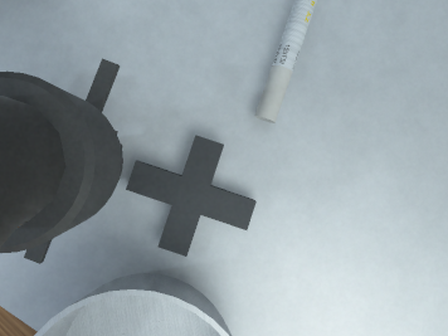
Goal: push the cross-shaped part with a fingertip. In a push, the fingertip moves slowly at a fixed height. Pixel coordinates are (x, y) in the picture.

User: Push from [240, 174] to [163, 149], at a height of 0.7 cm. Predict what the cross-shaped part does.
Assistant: It slides, and turns counterclockwise by about 45° (seen from above).
